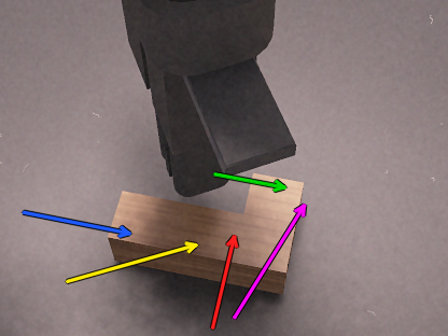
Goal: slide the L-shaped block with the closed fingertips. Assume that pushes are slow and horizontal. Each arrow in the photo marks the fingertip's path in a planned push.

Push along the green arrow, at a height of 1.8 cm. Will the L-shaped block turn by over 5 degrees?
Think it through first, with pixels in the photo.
The push goes from [215, 174] to [284, 187].
In the photo, it goes mostly right.
The center of mass is at [218, 235]. Projected to the push's height, it's at [217, 230].
The push's line passes above the center of mass.
Pushing right, above the center of mass, turns it clockwise.
Answer: Yes
